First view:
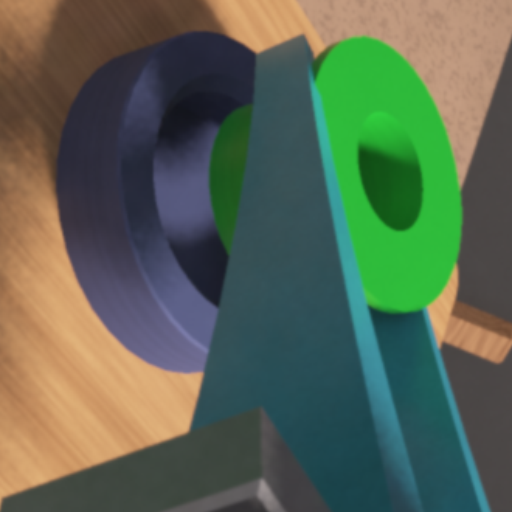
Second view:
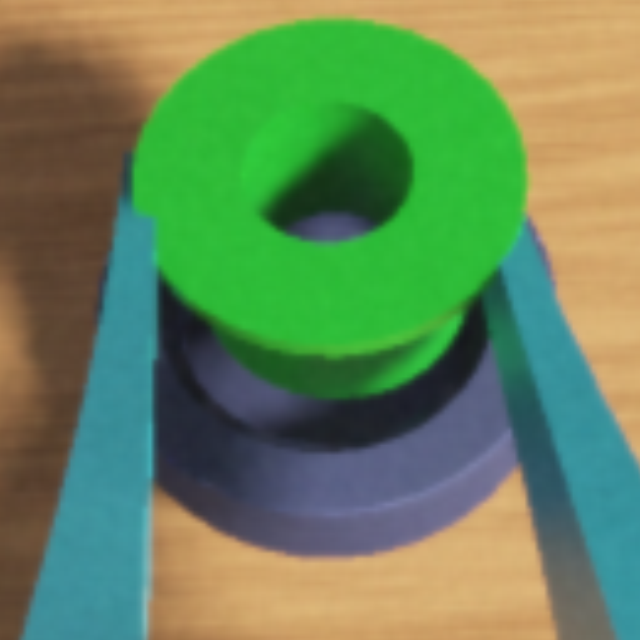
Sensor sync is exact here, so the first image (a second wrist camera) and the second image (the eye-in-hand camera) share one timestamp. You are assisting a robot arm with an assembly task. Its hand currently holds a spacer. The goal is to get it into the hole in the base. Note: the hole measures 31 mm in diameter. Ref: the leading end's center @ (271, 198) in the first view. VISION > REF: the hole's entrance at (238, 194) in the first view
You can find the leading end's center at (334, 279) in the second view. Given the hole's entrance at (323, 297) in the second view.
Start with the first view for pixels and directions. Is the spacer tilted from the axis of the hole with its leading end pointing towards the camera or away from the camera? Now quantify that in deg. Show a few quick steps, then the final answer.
If it were straight, the spacer would be seen about 54° from end-on
It's seen about 54° from end-on
Its rear end leans 54 - 54 = 0°
=> 0 degrees

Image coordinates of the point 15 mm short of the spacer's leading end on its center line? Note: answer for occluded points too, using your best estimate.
(362, 178)

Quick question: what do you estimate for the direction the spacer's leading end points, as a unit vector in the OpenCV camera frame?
[-0.78, 0.21, 0.59]

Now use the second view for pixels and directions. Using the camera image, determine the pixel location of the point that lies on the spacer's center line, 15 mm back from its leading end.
(329, 197)

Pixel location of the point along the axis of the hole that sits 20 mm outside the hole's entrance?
(316, 191)

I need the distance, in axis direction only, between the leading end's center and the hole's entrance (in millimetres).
5.6 mm

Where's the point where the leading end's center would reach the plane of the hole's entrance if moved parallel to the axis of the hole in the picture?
(335, 306)

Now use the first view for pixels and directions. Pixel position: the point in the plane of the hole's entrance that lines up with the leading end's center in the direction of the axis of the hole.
(239, 205)
